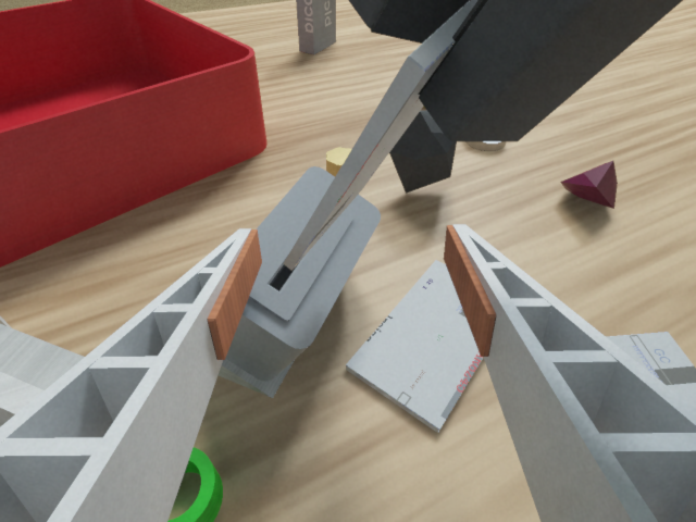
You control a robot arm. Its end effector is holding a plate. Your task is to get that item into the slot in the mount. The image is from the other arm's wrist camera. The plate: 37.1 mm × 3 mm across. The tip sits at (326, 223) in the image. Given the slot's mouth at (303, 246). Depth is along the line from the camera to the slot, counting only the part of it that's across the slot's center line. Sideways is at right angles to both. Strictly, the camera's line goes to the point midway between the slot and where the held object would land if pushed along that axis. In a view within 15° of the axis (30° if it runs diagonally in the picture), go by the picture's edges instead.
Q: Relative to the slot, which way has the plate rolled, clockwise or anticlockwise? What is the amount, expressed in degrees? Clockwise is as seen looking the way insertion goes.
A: Clockwise, 5 deg
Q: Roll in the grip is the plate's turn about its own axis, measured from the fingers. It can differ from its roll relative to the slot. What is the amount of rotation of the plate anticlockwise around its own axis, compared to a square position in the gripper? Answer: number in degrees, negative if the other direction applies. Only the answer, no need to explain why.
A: 30
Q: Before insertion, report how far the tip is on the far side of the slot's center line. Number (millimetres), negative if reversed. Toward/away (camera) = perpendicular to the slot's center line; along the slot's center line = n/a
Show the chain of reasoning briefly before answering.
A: Tip at (326, 223), slot at (303, 246)
Gap along the axis ≈ 18.0 mm
Pushed straight in, it lands at (303, 255)
Its miss has a component of 7.8 px nearer to the camera
Scale that way ≈ 2.46 px/mm
Offset = 7.8 / 2.46 = 3.2 mm
=> -3.2
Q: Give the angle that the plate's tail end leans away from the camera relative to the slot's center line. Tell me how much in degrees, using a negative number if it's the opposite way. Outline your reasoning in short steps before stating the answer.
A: If it were straight, the plate would be seen about 43° from end-on
It's seen about 35° from end-on
Its tail end leans 43 - 35 = 8° nearer to the camera, so its tip points further from the camera
=> -8
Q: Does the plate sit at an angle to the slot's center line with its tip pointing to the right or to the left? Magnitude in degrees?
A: Right, 1 deg
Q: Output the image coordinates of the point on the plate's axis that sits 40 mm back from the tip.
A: (390, 128)
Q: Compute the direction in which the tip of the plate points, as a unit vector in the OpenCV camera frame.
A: [-0.37, 0.40, 0.84]
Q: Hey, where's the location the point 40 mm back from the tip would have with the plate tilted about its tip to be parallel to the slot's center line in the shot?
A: (401, 116)
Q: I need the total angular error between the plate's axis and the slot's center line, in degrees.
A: 8 deg
